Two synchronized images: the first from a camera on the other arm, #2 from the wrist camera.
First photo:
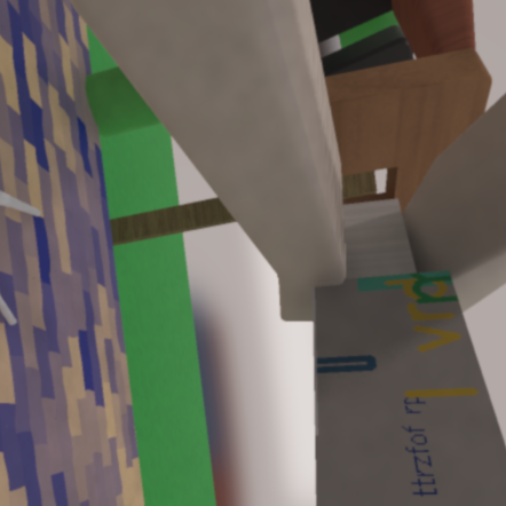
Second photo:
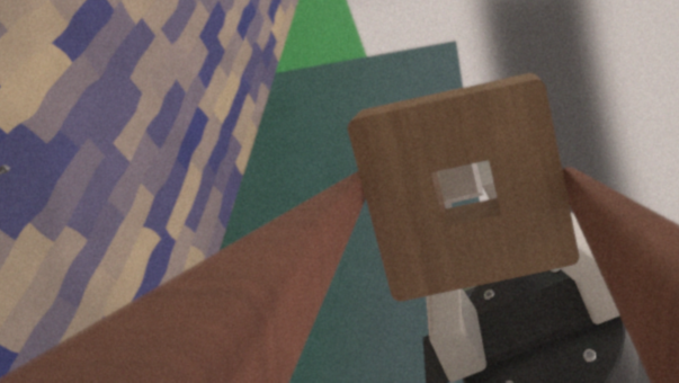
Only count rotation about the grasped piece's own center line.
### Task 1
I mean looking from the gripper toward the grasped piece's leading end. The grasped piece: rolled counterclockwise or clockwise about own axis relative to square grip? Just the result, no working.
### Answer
counterclockwise

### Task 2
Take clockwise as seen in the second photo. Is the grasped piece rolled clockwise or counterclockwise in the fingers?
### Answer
counterclockwise

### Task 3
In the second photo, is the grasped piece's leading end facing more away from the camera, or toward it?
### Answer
away

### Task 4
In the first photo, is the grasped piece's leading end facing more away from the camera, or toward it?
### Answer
toward
